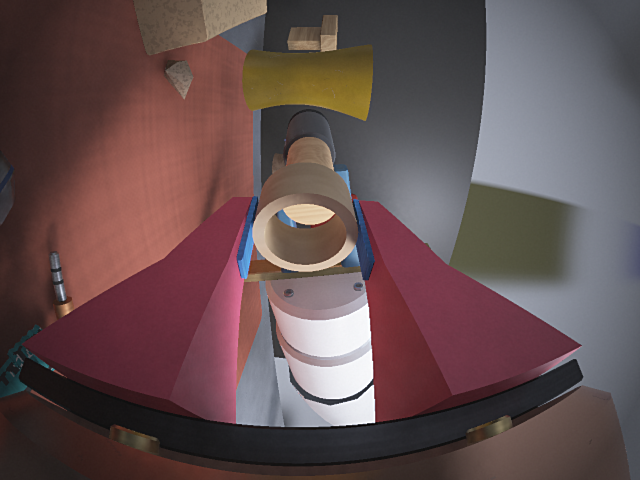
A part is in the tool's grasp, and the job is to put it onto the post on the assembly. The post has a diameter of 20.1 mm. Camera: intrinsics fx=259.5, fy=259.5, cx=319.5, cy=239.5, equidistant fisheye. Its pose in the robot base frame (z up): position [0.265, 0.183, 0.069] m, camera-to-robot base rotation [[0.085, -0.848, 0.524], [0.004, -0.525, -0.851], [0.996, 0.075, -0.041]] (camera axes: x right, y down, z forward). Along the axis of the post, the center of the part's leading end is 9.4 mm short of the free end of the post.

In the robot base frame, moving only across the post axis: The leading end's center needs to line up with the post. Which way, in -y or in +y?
-y
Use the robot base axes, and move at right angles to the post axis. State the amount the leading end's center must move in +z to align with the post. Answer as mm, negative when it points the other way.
+1.7
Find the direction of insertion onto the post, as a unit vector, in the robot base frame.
[0.96, -0.25, -0.12]
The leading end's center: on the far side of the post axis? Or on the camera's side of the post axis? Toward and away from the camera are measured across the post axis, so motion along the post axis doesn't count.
camera's side
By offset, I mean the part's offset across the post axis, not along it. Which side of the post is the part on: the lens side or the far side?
the lens side
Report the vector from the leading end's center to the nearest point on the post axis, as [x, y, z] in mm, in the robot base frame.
[-1.5, -6.7, 1.7]
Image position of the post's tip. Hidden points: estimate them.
(310, 202)
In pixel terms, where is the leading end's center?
(305, 202)
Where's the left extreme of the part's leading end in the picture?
(260, 203)
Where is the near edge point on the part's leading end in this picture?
(304, 161)
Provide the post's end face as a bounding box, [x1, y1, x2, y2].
[281, 177, 339, 224]
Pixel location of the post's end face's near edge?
(310, 177)
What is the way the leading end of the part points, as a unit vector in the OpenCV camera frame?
[-0.04, -0.69, 0.72]
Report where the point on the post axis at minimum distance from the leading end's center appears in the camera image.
(310, 219)
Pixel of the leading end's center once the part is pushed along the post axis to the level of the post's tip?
(305, 185)
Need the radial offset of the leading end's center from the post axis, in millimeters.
7.1 mm
